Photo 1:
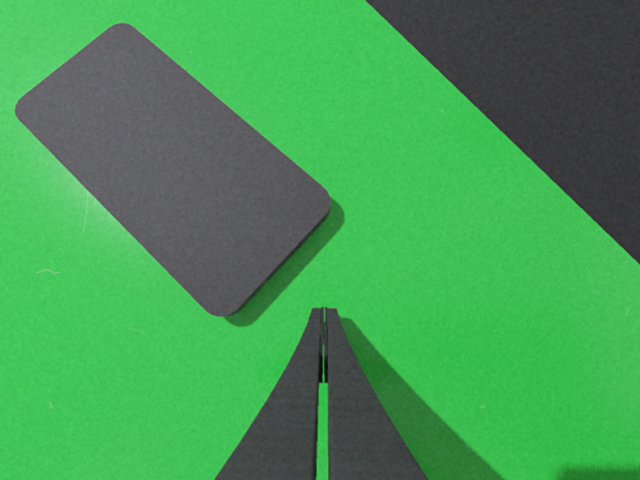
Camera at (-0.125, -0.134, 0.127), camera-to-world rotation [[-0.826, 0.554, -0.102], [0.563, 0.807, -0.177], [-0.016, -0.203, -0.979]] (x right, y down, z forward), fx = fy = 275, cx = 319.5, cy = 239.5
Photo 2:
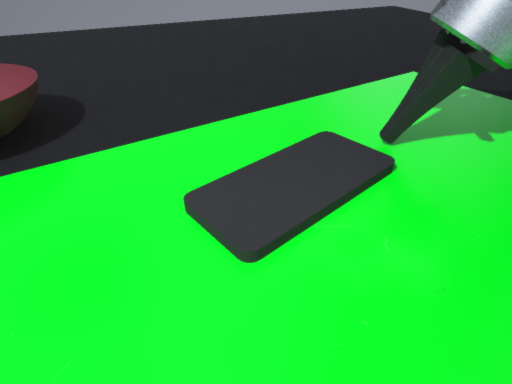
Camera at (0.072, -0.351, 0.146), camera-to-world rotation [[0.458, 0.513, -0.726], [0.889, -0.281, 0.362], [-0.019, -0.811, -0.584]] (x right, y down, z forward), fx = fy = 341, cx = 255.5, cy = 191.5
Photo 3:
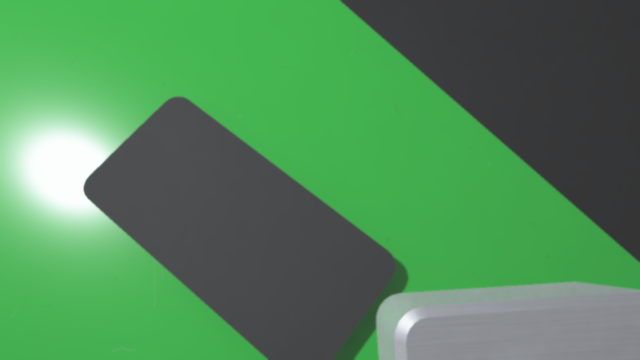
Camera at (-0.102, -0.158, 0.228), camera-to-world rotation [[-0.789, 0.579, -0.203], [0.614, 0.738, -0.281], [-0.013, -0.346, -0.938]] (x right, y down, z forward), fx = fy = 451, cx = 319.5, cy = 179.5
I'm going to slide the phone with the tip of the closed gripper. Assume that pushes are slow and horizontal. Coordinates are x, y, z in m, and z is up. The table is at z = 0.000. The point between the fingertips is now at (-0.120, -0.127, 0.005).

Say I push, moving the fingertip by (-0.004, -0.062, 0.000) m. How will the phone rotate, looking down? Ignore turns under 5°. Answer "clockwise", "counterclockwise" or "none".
counterclockwise

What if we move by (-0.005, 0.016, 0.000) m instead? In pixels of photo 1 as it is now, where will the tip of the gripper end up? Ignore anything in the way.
(355, 342)
